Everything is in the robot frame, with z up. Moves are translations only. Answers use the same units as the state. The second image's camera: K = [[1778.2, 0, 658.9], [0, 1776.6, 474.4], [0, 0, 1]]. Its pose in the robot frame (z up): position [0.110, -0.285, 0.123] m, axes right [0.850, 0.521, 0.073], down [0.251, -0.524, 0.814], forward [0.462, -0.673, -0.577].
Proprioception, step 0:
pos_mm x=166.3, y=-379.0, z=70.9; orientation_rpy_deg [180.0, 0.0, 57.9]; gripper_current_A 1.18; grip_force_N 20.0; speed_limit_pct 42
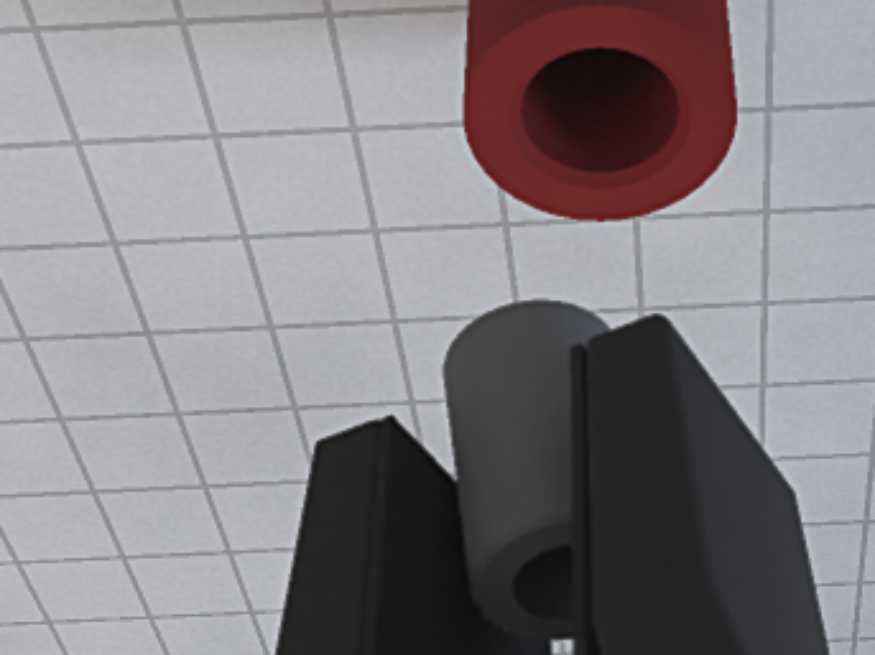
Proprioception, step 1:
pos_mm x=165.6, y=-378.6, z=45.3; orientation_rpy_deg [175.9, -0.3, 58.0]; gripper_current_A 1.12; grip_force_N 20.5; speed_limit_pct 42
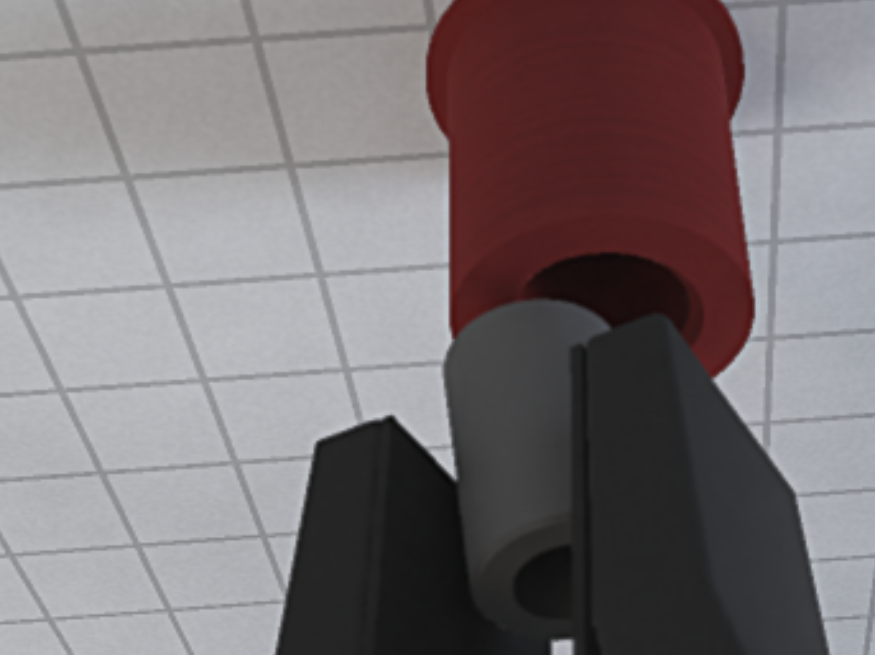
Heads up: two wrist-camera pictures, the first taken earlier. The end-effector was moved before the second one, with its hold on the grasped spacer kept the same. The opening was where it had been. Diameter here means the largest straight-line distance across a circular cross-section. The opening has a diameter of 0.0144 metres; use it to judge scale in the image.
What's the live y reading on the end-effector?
-378.6 mm
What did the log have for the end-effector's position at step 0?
x=166.3, y=-379.0, z=70.9
